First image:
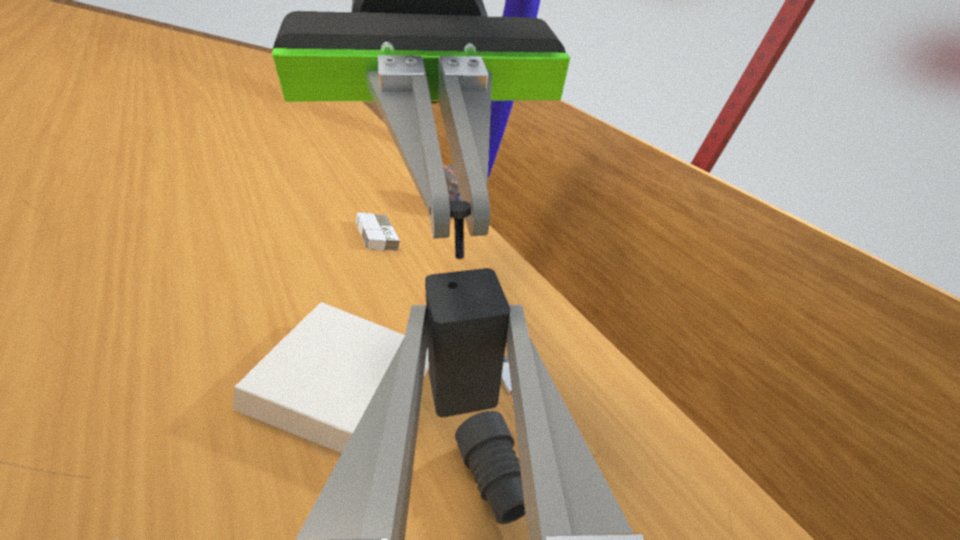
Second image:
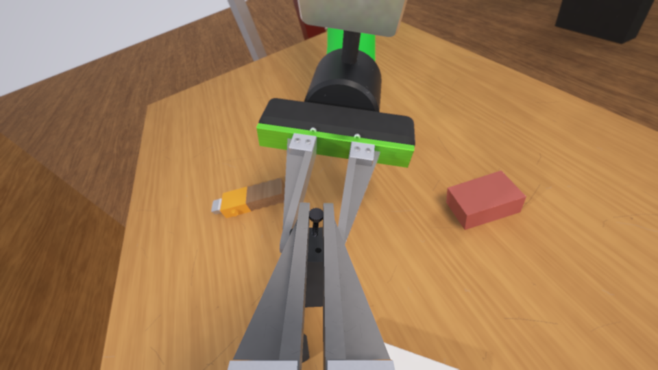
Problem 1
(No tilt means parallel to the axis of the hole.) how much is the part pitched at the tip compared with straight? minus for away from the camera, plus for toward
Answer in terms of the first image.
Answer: +5°

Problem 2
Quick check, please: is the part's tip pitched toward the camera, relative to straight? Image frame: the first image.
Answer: Yes

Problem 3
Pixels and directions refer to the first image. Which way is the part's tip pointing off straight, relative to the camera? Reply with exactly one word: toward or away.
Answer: toward

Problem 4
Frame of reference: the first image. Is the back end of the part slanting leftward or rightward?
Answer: It slants leftward.

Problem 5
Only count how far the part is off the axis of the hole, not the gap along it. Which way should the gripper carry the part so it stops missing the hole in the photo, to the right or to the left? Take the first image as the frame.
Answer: It should carry it to the left.

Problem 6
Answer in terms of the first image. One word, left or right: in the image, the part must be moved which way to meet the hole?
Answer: left

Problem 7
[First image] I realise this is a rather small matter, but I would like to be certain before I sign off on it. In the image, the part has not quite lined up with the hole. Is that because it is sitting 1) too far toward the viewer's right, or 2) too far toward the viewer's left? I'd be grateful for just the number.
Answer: 1
